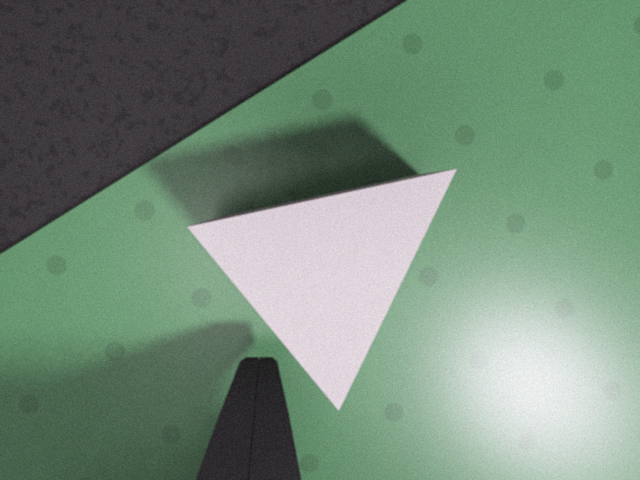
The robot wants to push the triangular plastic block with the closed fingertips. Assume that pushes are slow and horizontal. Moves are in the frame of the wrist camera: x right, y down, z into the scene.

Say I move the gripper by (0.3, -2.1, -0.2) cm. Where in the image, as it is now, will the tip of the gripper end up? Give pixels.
(270, 275)

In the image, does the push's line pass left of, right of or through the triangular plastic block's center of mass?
Left of it

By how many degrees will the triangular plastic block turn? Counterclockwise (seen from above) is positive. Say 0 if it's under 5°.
-13

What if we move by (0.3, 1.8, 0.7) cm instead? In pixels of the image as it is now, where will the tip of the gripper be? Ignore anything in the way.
(273, 423)

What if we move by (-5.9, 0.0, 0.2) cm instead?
(26, 360)
